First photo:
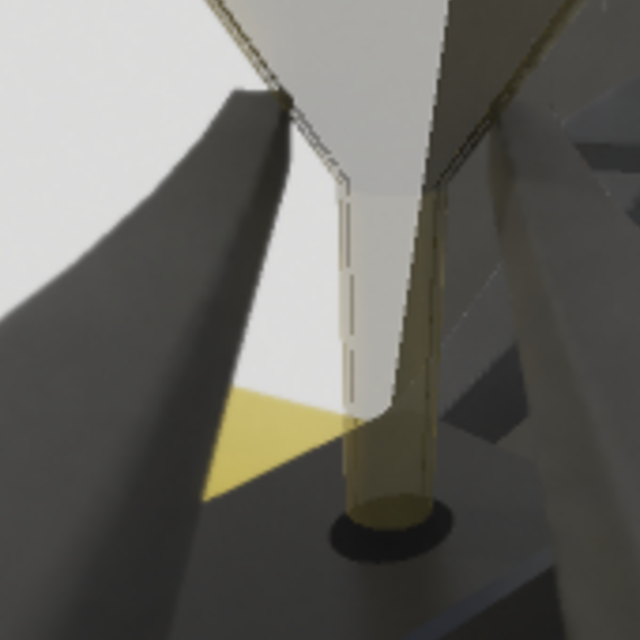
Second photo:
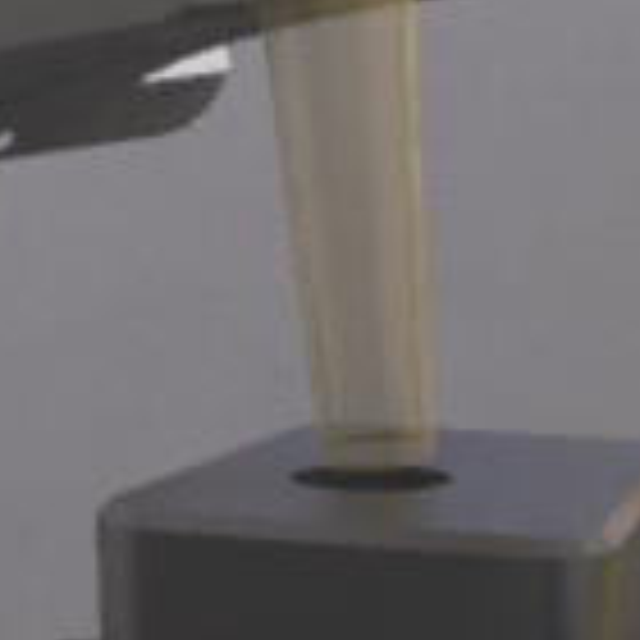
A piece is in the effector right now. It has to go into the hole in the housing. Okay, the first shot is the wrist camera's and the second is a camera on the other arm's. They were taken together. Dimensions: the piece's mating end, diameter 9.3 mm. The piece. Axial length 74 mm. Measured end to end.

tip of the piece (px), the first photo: (389, 507)
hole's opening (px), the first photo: (391, 527)
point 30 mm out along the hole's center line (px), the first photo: (346, 197)
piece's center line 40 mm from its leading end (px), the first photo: (394, 53)
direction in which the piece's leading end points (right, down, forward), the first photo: [-0.02, 0.99, 0.16]
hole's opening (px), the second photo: (371, 477)
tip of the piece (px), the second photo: (376, 455)
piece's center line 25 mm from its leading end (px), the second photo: (341, 60)
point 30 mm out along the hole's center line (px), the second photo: (375, 2)
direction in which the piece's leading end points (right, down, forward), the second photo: [0.07, 0.94, 0.34]
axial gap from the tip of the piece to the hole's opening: 1.5 mm
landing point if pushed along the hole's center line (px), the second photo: (376, 478)
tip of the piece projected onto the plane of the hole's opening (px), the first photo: (391, 523)
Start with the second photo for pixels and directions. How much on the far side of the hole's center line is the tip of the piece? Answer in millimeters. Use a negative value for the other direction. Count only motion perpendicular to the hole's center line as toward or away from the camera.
-0.5
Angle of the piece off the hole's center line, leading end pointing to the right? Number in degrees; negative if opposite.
5
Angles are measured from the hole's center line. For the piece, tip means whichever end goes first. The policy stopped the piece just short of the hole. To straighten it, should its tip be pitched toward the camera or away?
Its tip should be pitched toward the camera.
